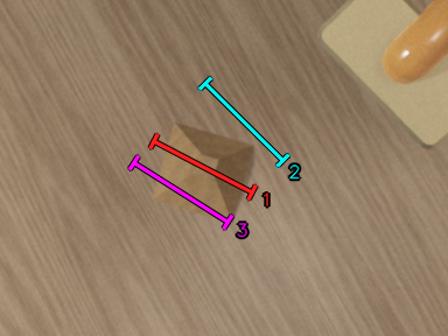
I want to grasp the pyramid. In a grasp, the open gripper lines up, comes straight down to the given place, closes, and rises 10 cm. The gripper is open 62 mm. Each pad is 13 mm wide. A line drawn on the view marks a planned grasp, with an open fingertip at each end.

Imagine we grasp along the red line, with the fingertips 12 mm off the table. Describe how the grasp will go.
It slips out of the fingers as they lift.
